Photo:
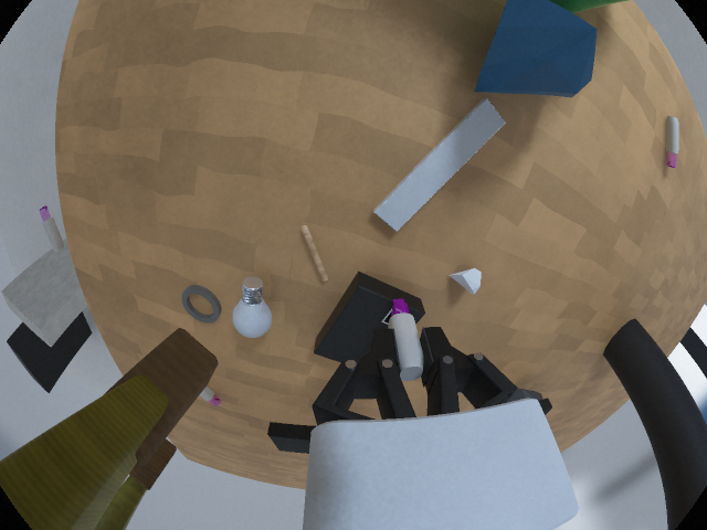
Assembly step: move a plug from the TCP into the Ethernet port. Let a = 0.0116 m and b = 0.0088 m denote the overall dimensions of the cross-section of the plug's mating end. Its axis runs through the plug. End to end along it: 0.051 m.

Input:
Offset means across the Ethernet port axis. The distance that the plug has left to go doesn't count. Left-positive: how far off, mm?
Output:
-4.2 mm
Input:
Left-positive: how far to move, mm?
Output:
4.2 mm
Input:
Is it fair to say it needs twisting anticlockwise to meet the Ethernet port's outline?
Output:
No
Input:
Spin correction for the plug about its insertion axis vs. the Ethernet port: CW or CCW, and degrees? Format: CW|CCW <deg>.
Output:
CW 28
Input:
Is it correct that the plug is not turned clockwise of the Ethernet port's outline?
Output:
Yes
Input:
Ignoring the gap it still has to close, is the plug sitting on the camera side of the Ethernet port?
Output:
Yes
